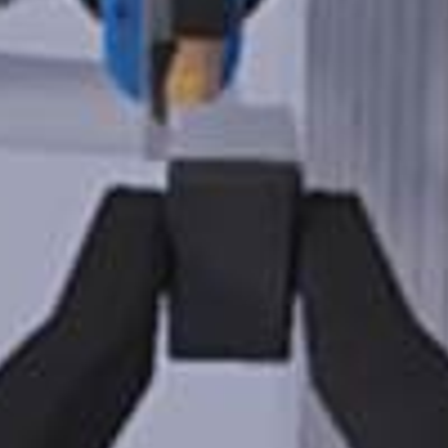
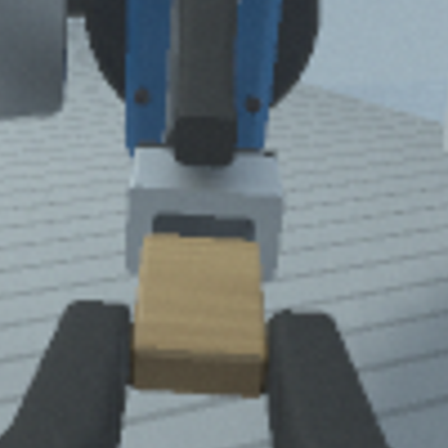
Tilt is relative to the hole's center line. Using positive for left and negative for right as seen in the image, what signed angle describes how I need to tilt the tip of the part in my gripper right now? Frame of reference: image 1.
-3°
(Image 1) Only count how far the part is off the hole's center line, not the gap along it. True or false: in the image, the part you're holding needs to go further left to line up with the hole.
False
